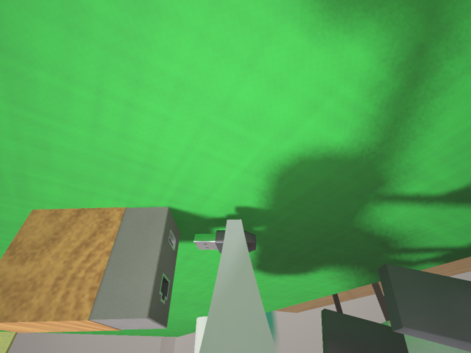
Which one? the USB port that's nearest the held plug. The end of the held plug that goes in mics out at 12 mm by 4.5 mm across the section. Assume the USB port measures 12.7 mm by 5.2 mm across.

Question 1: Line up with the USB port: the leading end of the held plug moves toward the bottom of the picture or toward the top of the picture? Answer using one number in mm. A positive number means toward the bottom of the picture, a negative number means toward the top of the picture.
-1

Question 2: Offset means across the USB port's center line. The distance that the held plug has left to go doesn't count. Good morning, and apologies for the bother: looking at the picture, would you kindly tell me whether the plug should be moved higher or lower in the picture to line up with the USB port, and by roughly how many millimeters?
Higher, by 1 mm

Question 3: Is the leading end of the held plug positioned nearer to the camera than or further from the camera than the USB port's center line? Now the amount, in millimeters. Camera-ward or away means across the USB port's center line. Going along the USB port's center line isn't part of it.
1 mm nearer

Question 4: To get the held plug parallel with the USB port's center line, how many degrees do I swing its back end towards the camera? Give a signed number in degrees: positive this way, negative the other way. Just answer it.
-6.5
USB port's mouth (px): (172,240)
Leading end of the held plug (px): (196,241)
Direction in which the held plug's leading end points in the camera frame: [-0.99, 0.02, 0.12]
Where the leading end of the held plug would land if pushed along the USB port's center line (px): (172,242)
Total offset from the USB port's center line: 1 mm
